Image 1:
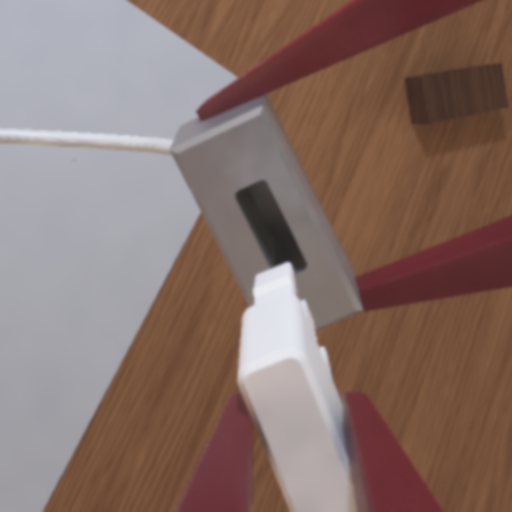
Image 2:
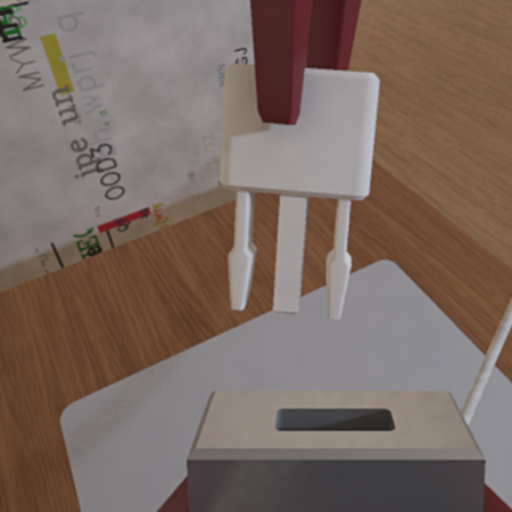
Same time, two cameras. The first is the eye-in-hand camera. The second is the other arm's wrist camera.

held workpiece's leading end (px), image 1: x=291, y=316
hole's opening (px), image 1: x=271, y=230
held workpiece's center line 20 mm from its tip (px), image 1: x=295, y=363
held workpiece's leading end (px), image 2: x=287, y=306
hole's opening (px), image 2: x=334, y=419
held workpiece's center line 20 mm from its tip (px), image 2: x=294, y=205
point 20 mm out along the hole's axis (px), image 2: x=335, y=324
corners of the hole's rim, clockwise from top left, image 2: x=277, y=408, x=390, y=408, x=396, y=431, x=274, y=431
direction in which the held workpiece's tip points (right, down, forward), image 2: [-0.07, 0.98, 0.19]
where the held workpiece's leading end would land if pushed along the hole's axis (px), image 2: x=288, y=419
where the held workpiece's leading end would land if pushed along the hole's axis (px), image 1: x=288, y=266
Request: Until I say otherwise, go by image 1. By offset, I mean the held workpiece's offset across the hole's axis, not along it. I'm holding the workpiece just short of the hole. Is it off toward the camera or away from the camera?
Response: It's off away from the camera.
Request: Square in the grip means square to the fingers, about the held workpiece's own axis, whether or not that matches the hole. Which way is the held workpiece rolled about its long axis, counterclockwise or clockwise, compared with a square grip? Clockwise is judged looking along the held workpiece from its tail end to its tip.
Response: counterclockwise
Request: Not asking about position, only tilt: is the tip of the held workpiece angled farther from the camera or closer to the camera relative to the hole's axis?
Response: farther
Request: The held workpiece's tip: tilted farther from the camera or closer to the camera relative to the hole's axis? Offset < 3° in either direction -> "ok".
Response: farther
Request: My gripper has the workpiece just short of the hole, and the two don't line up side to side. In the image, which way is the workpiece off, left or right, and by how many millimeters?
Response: Right, 3.6 mm
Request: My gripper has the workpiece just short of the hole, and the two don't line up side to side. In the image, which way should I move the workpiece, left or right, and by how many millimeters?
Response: Left, 3.6 mm
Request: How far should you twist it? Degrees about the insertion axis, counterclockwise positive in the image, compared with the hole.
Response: +4
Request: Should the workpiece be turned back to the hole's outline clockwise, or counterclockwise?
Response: counterclockwise
